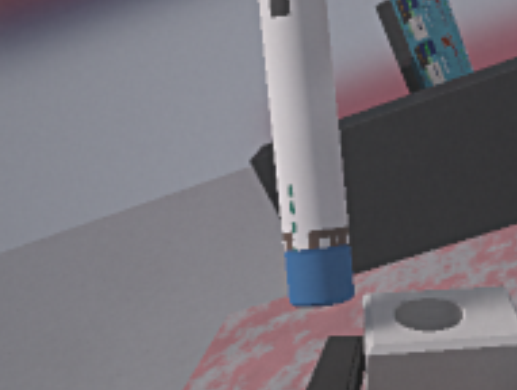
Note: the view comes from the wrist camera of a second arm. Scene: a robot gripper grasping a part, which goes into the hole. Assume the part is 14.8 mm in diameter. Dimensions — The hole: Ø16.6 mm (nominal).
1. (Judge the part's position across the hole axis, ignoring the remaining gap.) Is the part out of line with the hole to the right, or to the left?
left

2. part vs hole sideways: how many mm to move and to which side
24.8 mm, right

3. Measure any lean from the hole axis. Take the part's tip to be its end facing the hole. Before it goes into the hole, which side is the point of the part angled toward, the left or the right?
It's angled toward the right.

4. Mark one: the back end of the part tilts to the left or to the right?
left

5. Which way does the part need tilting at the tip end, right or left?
Left

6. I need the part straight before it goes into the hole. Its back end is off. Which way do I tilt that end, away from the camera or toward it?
Toward the camera.

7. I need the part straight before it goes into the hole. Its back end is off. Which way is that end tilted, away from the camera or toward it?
Away from the camera.

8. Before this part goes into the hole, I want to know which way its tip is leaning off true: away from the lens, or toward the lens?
Toward the lens
